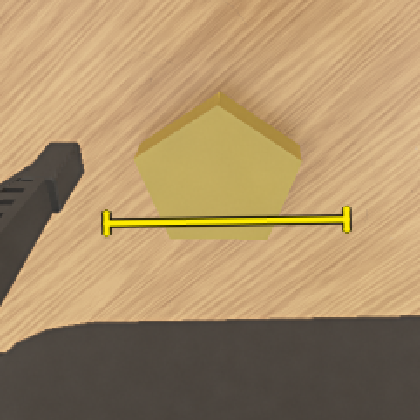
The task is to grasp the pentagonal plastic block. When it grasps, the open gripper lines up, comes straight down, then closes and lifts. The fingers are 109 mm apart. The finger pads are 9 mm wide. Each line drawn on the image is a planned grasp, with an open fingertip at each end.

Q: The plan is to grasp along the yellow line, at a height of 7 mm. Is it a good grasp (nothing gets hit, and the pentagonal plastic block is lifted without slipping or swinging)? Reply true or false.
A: true
